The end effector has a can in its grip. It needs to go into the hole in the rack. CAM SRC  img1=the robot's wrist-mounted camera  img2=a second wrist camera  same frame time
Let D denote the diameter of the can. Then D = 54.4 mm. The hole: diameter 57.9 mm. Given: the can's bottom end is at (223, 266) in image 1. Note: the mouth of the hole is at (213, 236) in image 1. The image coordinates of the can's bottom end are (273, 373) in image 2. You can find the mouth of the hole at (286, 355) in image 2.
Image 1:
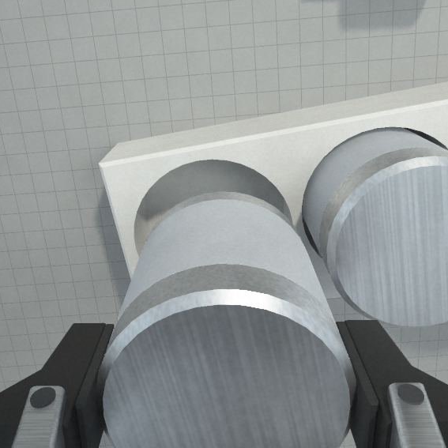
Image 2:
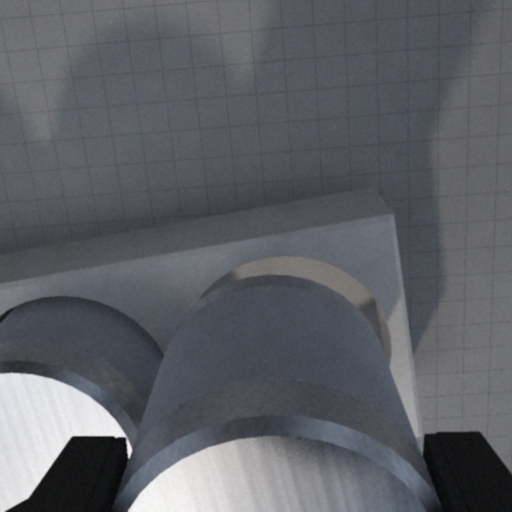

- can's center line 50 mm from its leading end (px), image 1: (225, 382)
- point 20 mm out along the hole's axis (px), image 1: (212, 264)
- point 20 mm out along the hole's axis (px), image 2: (288, 396)
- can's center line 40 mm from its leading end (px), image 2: (275, 490)
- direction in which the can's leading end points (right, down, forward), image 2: [0.01, -0.29, 0.96]
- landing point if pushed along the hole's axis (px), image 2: (273, 343)
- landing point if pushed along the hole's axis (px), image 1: (223, 245)
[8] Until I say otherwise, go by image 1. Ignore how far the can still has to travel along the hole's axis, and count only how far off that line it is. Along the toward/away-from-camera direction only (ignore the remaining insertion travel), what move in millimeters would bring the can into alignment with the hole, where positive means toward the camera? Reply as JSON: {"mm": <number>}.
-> {"mm": 3.6}
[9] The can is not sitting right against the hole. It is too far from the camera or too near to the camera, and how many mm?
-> Too far from the camera, by 3.6 mm.
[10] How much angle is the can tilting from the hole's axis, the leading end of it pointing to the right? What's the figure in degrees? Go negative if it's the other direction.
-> 0
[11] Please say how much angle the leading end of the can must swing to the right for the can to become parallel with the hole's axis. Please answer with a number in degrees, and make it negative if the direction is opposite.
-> 0
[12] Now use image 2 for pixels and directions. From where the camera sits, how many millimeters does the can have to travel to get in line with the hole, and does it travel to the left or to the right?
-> 3.4 mm, to the right
